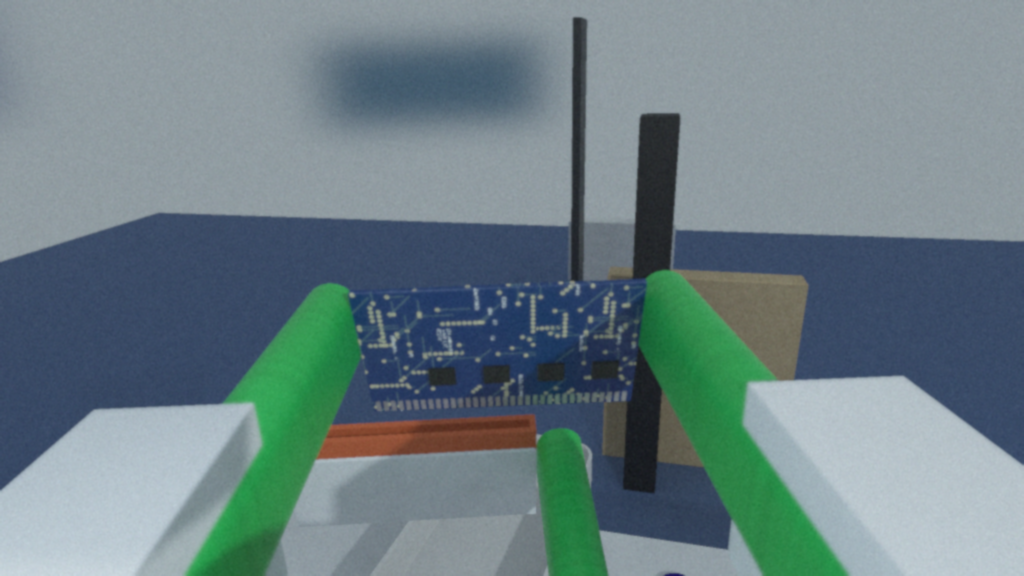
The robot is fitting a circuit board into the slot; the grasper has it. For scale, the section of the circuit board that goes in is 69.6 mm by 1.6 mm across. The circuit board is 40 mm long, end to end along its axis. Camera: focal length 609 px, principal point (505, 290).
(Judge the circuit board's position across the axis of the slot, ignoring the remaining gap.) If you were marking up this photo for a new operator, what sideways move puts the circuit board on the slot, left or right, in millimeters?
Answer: Left, 28 mm

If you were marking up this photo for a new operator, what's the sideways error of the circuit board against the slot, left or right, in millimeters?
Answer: Right, 28 mm
